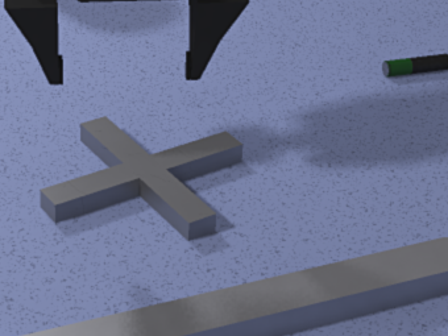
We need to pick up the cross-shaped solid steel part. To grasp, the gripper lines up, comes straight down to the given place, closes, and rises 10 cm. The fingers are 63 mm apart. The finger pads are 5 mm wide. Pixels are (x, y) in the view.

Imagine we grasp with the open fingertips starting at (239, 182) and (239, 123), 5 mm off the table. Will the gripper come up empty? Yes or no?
Yes
